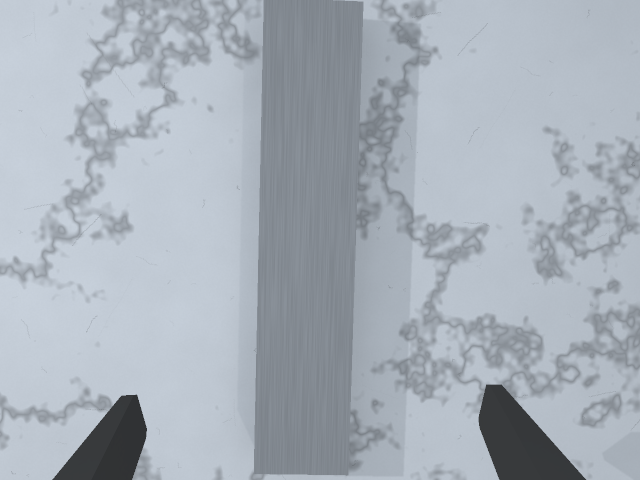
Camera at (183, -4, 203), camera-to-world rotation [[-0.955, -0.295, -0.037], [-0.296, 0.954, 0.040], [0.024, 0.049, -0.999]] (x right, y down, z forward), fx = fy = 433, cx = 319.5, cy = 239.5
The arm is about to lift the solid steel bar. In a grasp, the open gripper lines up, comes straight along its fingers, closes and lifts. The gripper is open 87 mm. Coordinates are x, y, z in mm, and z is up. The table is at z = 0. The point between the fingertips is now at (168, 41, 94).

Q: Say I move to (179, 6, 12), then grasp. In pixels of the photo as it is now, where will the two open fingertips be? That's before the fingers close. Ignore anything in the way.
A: (212, 245) and (410, 241)

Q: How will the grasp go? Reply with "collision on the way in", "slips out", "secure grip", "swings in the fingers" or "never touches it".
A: secure grip
